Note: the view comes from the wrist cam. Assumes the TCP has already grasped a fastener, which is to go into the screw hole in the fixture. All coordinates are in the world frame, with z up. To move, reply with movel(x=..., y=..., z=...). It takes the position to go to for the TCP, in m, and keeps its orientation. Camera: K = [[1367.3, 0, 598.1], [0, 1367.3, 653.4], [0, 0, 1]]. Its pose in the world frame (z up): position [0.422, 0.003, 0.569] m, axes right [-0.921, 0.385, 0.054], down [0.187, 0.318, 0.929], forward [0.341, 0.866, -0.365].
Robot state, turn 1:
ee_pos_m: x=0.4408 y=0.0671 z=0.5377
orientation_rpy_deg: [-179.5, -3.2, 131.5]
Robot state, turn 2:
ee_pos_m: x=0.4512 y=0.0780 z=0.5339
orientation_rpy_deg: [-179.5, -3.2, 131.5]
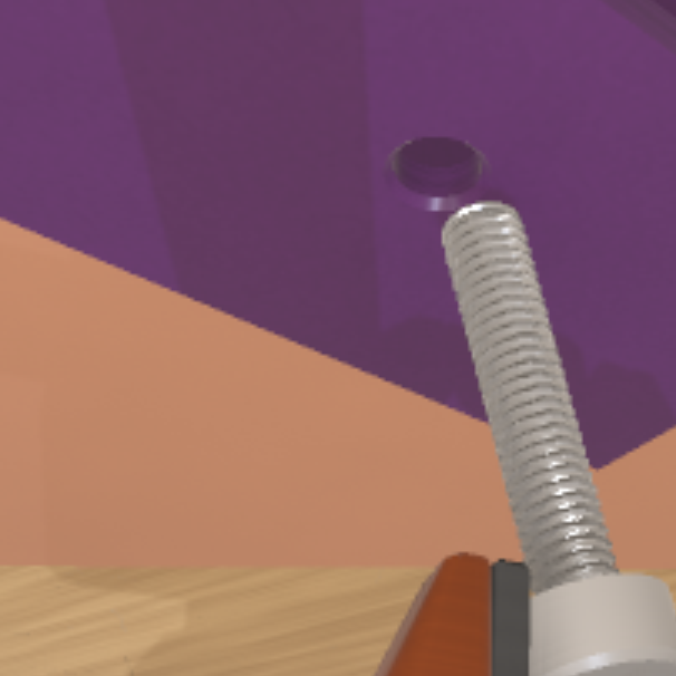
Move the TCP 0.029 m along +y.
movel(x=0.4512, y=0.1070, z=0.5339)
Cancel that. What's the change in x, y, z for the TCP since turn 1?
x=0.0104 y=0.0109 z=-0.0038
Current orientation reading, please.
[-179.5, -3.2, 131.5]
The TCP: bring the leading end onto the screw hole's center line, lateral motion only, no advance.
movel(x=0.4529, y=0.0748, z=0.5339)
